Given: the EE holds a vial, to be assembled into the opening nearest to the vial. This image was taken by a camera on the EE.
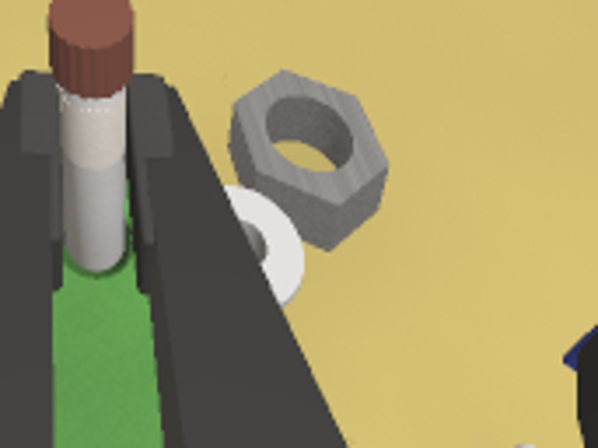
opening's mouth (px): (93, 234)
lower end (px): (94, 242)
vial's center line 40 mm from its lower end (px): (91, 47)
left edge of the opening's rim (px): (54, 228)
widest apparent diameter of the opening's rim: 82 px
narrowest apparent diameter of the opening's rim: 74 px
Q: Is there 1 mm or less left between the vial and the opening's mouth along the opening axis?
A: yes
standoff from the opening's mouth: 0.6 mm
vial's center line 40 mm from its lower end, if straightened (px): (104, 46)
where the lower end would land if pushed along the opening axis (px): (94, 245)
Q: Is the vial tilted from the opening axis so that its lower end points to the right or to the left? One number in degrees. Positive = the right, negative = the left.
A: 2
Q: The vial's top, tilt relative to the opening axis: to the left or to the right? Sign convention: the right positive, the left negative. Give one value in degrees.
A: -2
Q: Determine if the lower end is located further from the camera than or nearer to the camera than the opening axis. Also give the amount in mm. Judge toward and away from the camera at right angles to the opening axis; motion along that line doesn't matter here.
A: nearer, 1.7 mm
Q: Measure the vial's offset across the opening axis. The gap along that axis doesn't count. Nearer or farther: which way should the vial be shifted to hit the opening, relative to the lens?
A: Farther
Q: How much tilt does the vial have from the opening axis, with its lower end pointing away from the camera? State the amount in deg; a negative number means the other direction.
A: 1
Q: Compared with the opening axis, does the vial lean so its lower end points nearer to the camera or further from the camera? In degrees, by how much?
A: further, 1°
